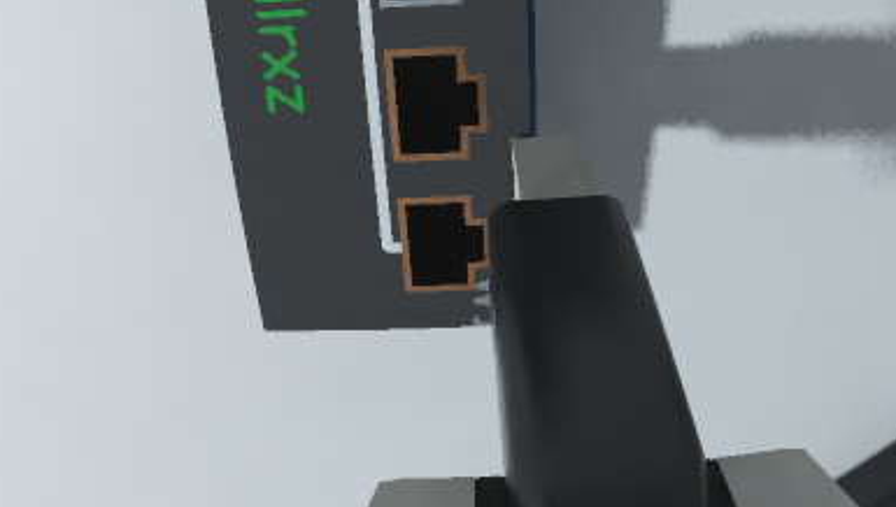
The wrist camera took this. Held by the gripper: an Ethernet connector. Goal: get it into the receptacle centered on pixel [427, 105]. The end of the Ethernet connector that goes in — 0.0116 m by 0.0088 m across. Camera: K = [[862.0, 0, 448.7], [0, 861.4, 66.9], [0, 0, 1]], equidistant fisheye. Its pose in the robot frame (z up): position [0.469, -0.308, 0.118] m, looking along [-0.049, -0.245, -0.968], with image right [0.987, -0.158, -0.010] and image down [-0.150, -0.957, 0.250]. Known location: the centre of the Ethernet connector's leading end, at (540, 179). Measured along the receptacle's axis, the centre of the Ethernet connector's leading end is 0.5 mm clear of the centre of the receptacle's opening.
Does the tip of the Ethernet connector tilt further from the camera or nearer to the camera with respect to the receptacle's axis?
Nearer
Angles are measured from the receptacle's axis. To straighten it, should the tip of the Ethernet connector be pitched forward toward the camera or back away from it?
The tip should be pitched back away from the camera.
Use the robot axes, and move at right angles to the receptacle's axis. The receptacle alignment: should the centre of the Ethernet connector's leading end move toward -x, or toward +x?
-x
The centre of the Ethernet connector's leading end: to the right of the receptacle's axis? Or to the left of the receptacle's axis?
Right
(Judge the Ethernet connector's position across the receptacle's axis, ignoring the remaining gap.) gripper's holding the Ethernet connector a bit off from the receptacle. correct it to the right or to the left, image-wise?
to the left
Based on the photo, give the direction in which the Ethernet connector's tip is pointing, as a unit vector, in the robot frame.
[0.00, 0.18, -0.98]
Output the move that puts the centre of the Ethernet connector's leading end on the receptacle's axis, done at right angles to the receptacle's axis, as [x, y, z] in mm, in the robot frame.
[-11.4, 11.0, 1.2]
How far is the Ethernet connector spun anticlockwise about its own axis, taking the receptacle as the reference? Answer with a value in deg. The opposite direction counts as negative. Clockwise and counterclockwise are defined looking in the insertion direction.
0
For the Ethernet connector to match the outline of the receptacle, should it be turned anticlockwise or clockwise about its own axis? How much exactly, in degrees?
0 degrees
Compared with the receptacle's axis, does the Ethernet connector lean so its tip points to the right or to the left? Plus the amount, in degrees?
1 degree left
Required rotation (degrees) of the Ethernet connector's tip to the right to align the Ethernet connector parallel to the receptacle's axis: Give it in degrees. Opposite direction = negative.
1
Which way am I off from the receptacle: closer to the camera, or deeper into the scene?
Deeper into the scene.
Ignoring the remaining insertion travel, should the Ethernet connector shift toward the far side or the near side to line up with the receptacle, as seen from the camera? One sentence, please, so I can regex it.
It should shift toward the near side.
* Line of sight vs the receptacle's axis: 24 degrees
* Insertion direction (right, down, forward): [0.00, -0.36, 0.93]
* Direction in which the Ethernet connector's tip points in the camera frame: [-0.02, -0.41, 0.91]
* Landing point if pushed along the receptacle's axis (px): (539, 177)
